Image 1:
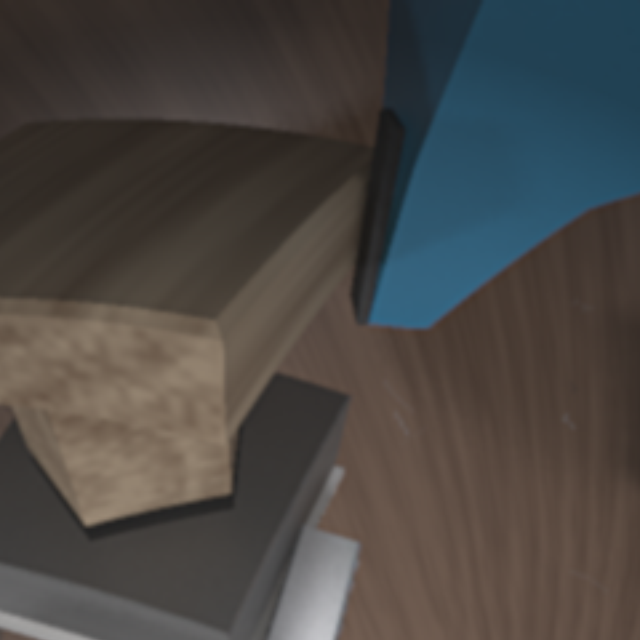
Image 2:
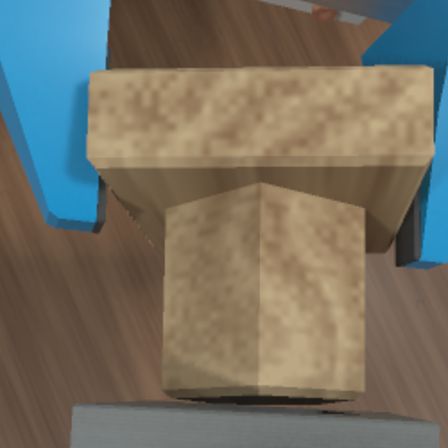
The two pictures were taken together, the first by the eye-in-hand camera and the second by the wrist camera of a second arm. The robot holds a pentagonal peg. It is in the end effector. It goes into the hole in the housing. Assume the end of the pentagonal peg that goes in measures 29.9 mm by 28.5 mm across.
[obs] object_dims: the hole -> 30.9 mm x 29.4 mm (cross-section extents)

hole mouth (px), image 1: [143, 452]
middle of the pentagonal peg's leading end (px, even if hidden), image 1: [141, 448]
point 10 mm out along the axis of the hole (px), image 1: [135, 407]
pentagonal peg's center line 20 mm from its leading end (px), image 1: [122, 341]
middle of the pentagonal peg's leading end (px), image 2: [264, 400]
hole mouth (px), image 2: [263, 408]
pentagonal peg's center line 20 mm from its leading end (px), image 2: [265, 273]
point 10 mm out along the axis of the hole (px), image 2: [266, 344]
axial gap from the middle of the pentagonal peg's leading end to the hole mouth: 1.2 mm
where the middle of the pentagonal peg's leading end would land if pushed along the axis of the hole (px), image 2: [263, 408]
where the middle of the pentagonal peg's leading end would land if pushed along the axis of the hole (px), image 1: [142, 453]
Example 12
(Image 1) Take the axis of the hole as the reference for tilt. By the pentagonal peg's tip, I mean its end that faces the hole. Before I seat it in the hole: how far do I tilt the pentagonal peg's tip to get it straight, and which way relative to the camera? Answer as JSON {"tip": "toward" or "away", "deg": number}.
{"tip": "away", "deg": 5}
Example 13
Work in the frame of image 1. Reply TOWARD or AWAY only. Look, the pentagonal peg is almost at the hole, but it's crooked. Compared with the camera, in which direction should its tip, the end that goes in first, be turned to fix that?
AWAY
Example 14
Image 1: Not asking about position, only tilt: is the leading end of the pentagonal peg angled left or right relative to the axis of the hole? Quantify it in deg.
0°
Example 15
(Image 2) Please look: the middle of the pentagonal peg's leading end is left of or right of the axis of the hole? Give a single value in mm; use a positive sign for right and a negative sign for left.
0.0
